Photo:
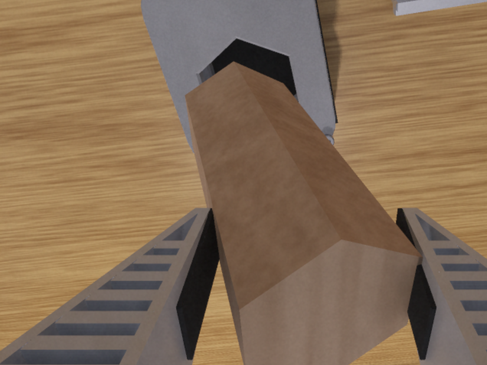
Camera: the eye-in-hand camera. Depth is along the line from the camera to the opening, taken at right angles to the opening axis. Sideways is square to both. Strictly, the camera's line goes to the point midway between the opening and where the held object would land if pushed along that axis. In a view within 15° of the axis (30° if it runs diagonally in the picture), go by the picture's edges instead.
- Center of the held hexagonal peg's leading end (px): (237, 114)
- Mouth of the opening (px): (249, 91)
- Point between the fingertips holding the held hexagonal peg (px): (306, 231)
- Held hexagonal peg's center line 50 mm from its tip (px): (276, 196)
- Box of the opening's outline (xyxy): [200, 41, 298, 135]
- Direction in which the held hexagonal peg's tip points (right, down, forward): [-0.34, -0.50, 0.80]
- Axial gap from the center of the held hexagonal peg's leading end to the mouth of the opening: 31.3 mm
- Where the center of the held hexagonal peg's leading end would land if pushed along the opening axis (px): (249, 88)
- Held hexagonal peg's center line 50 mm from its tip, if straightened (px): (206, 187)
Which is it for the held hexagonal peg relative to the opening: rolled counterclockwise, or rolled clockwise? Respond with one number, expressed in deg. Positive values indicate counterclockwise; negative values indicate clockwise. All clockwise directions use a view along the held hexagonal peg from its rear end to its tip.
-11
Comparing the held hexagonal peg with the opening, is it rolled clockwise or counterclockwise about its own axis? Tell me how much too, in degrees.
Clockwise, 11°
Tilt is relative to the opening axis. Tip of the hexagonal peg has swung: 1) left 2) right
1
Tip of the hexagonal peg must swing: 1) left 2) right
2
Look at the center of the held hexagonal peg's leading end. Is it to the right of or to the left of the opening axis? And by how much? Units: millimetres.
Left, 0.7 mm
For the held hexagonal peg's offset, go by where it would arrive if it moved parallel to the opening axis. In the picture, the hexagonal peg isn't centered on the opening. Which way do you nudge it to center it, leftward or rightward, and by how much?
Rightward, 0.7 mm
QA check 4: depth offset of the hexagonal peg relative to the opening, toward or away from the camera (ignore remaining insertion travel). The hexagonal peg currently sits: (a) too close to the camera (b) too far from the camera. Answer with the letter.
a
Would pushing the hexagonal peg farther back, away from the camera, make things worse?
No
